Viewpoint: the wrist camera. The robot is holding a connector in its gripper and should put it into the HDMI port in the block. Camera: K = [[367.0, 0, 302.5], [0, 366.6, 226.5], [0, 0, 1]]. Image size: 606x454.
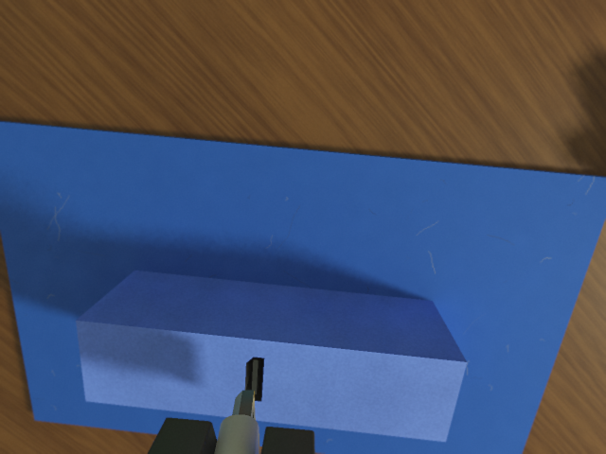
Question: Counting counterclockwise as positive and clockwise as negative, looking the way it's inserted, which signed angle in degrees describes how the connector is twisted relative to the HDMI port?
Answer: 5°

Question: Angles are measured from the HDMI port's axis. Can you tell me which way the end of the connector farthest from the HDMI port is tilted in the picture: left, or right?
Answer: Right

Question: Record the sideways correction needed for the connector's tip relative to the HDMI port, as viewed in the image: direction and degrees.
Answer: Right, 5°

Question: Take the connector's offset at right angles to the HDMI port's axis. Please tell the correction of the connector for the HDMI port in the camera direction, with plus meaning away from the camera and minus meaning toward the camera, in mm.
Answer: -1.1 mm
